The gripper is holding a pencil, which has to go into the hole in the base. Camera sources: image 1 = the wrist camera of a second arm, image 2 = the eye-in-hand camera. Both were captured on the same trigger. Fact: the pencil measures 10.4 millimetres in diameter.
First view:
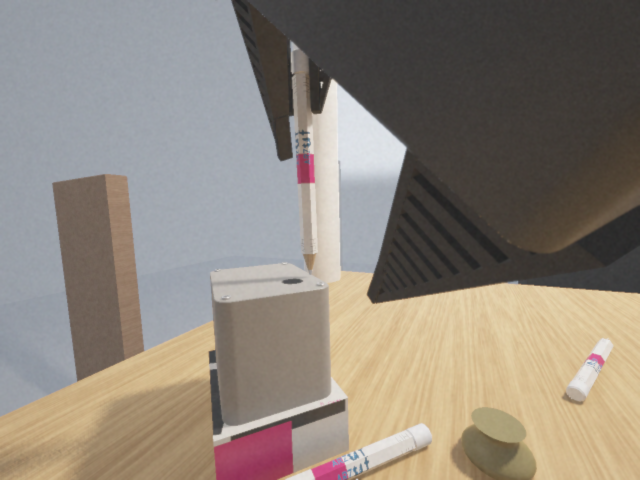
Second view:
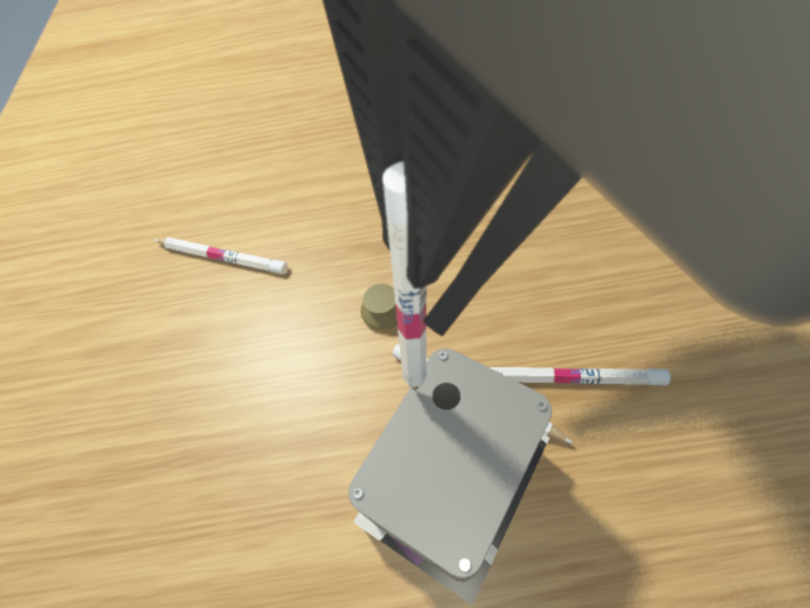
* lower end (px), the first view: (310, 274)
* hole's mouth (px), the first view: (292, 281)
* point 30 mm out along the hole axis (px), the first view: (290, 231)
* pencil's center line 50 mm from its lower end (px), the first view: (306, 194)
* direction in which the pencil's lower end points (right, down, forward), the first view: [0.04, 0.98, 0.17]
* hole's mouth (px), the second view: (446, 396)
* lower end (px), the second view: (415, 390)
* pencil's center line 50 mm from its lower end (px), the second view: (412, 336)
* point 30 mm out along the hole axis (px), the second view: (444, 369)
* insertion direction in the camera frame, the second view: [0.10, 0.52, 0.85]
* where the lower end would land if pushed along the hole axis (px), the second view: (415, 391)
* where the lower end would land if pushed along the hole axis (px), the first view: (310, 276)
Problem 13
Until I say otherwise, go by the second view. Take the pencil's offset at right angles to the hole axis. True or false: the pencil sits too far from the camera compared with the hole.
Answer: True
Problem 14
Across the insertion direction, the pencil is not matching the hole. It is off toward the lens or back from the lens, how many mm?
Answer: Back from the lens, 4.3 mm.
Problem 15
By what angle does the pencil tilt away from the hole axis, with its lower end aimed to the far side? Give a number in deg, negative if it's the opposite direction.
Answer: -1.4
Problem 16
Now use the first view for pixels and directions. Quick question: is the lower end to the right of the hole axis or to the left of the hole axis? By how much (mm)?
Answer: right, 11.2 mm
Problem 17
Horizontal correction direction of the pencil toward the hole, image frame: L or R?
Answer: L
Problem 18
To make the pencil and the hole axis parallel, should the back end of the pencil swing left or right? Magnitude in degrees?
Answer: right, 0.8 degrees
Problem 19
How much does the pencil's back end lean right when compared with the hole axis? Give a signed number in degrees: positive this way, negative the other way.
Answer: -0.8
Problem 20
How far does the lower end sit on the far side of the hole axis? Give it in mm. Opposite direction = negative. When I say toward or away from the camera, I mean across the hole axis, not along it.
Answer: +9.2
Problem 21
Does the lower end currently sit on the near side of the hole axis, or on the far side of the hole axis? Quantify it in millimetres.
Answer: far side, 9.2 mm
